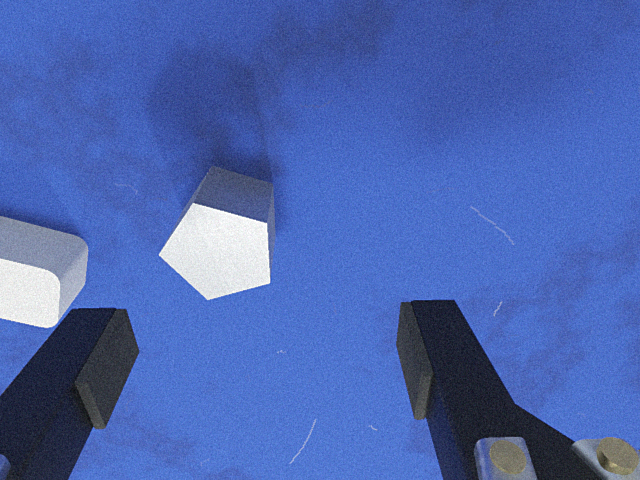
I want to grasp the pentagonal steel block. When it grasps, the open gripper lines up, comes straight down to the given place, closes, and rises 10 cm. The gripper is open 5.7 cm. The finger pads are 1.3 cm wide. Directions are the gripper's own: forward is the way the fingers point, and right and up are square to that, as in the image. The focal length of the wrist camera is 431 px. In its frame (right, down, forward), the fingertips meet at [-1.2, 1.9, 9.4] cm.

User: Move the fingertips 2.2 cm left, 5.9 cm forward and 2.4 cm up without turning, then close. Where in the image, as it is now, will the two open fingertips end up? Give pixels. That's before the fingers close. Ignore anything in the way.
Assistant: [107, 135] and [296, 132]

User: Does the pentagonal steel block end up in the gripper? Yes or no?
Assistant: No

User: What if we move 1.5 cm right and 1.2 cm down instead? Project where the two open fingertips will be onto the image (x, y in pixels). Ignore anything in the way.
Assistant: [210, 366] and [456, 359]

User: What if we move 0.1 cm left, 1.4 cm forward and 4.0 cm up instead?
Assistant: [105, 128] and [396, 123]
